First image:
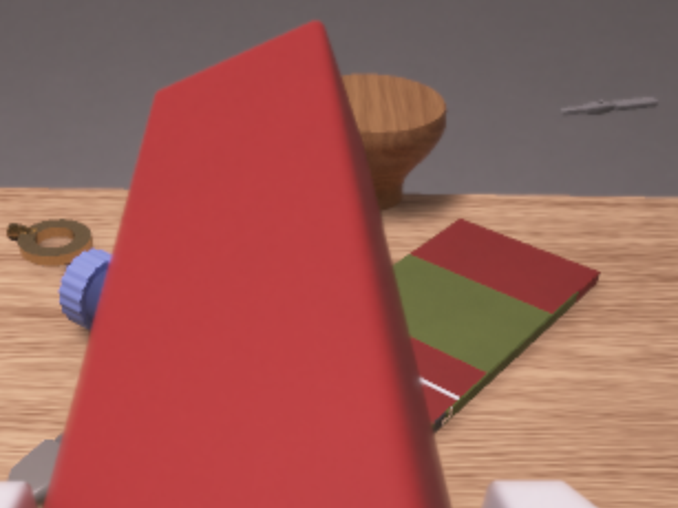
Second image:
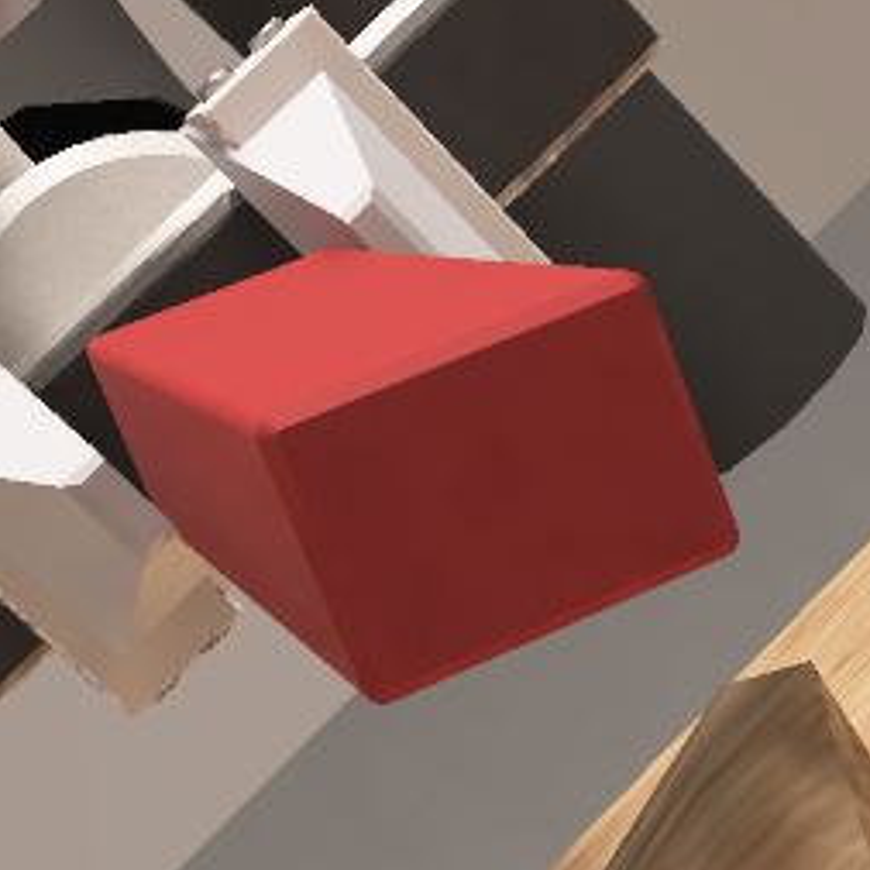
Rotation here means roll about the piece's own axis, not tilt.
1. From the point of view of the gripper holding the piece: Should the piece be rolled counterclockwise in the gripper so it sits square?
no
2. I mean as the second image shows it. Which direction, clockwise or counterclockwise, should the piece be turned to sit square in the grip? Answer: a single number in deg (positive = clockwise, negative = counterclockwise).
-23
